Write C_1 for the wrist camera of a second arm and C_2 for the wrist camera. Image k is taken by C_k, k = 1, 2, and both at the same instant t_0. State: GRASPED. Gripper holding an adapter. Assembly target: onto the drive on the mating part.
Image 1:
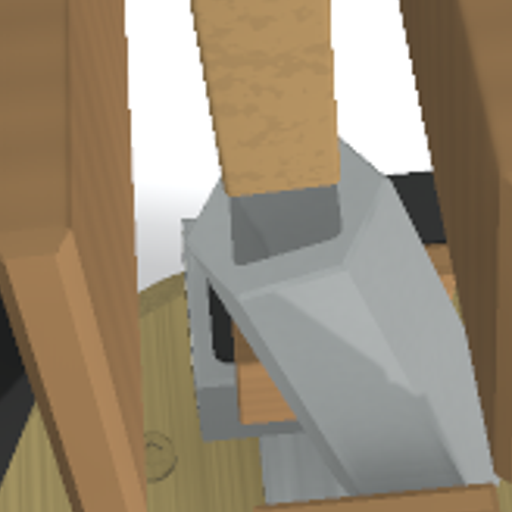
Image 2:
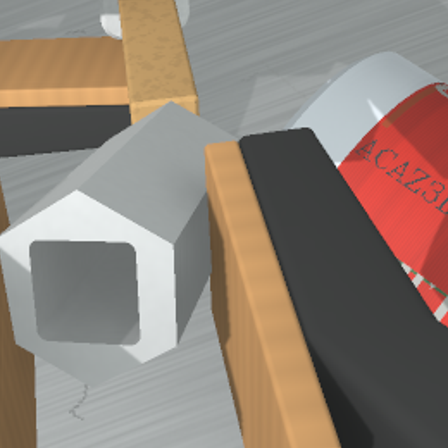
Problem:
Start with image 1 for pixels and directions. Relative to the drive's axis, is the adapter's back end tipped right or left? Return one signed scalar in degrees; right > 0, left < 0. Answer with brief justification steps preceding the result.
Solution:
Leading end at (284, 208)
20 mm back along its center line: (390, 394)
If it were straight, that would be at (300, 340)
The difference has a component of 80.9 px right
At about 14.84 px/mm, that's 80.9 / 14.84 = 5.5 mm
Its back end leans asin(5.5 / 20) = 16° that way, so its leading end points left
So: +16

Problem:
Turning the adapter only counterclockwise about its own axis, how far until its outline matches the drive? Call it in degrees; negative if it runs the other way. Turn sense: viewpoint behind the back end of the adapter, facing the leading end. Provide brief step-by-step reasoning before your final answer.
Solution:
Across its leading end, its midline runs from (188, 237) to (382, 178)
Matched to the drive, that would run from (188, 236) to (382, 180)
So it's rolled about 1° clockwise
So: +1

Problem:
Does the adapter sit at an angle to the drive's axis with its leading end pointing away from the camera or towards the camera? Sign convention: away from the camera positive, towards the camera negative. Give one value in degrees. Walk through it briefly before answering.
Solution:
Leading end at (284, 208)
20 mm back along its center line: (390, 394)
If it were straight, that would be at (300, 340)
The difference has a component of 72.9 px towards the camera
At about 14.08 px/mm, that's 72.9 / 14.08 = 5.2 mm
Its back end leans asin(5.2 / 20) = 15° that way, so its leading end points away from the camera
So: +15
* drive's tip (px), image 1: (277, 142)
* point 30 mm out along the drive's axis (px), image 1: (302, 350)
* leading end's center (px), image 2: (174, 175)
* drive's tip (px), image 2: (166, 131)
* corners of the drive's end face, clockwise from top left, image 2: (130, 104), (198, 96), (202, 158), (136, 165)
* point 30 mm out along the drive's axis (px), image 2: (201, 333)
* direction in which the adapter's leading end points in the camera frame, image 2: [0.26, -0.41, 0.87]
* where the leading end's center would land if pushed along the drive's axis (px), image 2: (166, 132)
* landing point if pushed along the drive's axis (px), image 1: (275, 142)
